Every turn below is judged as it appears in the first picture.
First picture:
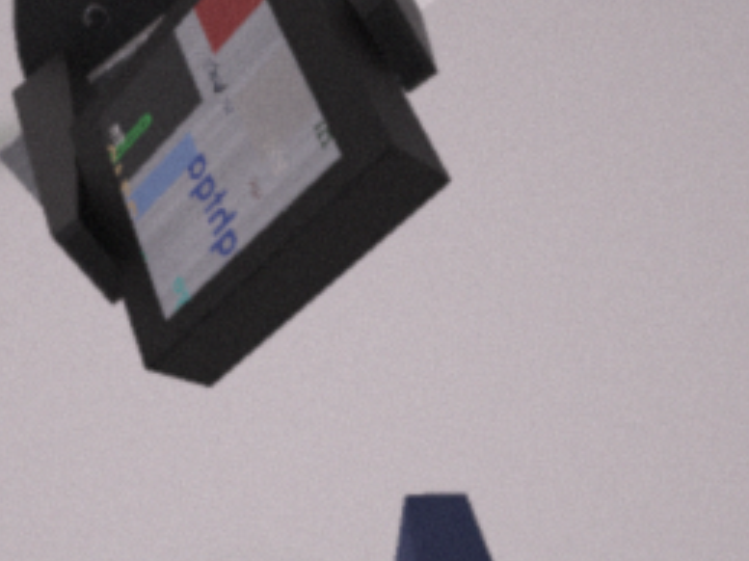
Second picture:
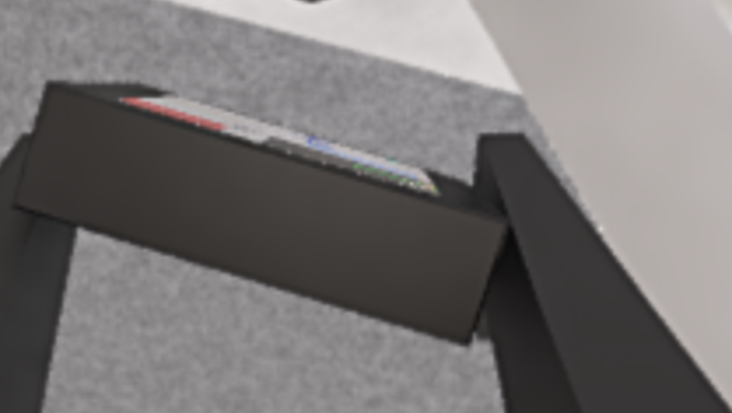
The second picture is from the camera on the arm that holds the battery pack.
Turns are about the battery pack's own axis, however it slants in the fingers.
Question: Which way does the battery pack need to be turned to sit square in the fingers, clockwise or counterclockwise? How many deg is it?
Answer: Clockwise, 16.6°

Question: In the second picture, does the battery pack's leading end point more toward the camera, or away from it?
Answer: Away

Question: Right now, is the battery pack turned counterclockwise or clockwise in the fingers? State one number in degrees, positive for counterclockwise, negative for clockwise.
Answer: 16.6
